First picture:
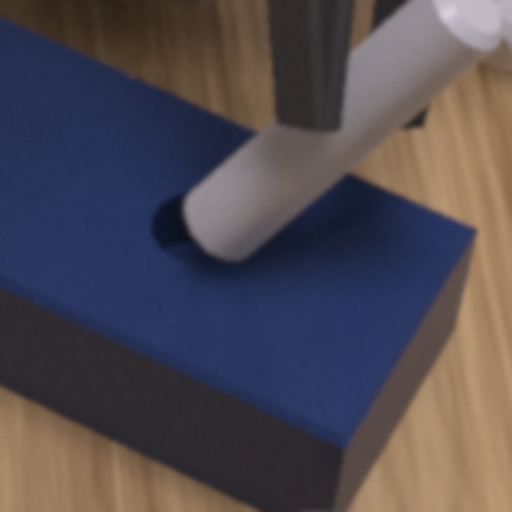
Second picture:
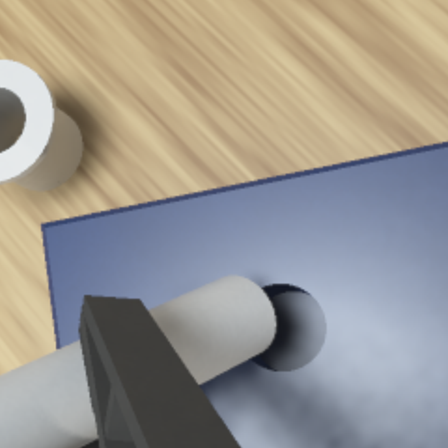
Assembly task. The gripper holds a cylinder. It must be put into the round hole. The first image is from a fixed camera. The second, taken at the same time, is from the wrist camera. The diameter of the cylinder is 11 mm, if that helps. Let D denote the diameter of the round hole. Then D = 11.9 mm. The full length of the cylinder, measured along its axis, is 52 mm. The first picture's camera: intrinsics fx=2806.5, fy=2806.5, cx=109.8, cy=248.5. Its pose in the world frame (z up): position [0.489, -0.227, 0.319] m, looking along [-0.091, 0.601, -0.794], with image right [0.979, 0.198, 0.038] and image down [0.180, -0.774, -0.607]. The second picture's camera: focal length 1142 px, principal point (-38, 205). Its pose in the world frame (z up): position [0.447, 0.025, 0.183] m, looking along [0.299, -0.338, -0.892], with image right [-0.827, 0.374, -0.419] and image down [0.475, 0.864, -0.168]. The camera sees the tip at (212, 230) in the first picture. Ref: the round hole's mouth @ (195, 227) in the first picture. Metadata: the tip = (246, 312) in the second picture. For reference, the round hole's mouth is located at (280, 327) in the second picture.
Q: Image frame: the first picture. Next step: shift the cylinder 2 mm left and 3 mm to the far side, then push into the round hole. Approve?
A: No. Swing the cylinder's rear end 33° left and 5° to the near side, pivoting on its tip. Then make that move, and guide it straight in.
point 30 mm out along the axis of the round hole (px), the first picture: (210, 80)
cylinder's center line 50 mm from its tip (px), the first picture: (463, 15)
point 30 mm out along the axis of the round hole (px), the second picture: (235, 307)
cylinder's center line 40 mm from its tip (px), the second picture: (36, 413)
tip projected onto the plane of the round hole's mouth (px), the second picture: (252, 314)
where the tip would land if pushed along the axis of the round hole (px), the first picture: (210, 249)
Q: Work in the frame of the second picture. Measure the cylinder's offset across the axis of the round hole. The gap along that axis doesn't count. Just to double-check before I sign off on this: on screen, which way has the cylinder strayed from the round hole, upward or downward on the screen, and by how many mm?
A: Upward, 2 mm
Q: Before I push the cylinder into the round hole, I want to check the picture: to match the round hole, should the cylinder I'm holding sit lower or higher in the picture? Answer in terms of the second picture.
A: lower
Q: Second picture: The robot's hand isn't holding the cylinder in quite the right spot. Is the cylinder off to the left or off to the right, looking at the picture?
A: It's off to the left.
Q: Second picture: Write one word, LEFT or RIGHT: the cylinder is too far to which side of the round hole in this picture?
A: LEFT
